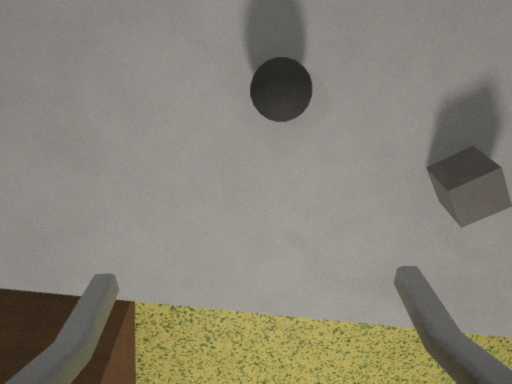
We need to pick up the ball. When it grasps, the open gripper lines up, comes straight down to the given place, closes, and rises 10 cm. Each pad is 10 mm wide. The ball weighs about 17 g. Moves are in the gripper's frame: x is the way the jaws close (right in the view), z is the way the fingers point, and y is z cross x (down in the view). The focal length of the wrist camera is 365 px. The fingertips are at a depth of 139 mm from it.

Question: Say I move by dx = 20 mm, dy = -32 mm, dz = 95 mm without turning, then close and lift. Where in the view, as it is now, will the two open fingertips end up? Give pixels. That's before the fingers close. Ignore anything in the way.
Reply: (194, 117) and (382, 112)

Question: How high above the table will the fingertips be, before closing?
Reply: 43 mm

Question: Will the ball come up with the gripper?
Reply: No

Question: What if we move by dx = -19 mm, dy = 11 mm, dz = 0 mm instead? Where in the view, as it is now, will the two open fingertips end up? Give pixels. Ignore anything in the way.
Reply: (74, 305) and (341, 298)

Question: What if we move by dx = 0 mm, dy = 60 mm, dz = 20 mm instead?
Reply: (154, 340) and (361, 335)

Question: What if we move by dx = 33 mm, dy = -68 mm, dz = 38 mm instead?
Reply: (198, 74) and (479, 67)

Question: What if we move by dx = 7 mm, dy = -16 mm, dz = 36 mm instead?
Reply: (151, 198) and (390, 192)

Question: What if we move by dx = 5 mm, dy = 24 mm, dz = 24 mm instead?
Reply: (154, 283) and (378, 277)

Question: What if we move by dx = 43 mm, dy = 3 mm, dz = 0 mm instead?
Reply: (231, 287) and (504, 280)

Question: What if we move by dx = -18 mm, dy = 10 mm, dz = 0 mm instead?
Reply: (76, 303) and (344, 296)
